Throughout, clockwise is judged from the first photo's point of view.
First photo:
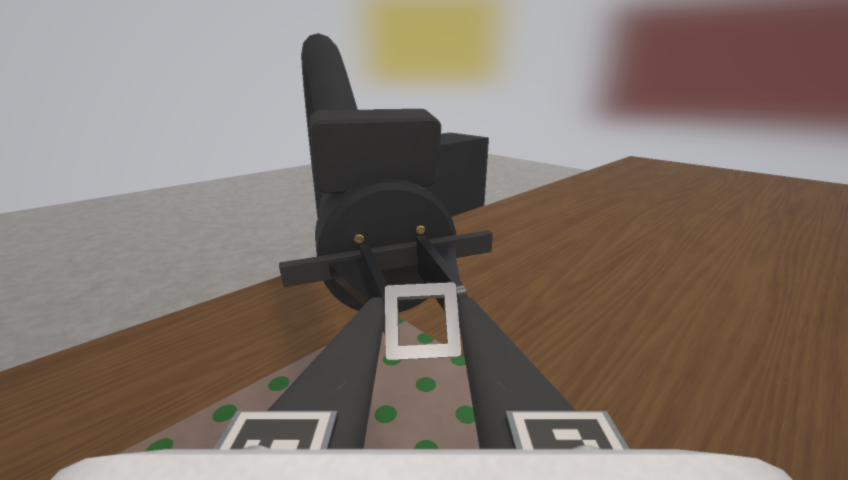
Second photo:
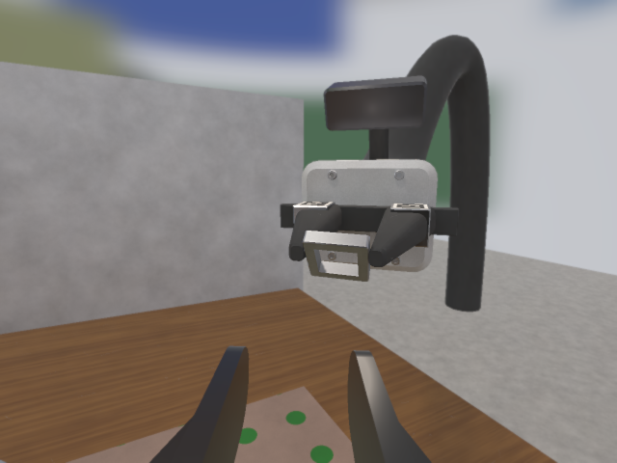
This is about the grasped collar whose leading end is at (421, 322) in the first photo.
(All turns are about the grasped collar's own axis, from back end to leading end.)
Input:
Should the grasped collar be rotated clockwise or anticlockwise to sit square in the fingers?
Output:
Clockwise
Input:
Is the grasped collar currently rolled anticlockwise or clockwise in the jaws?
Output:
Anticlockwise
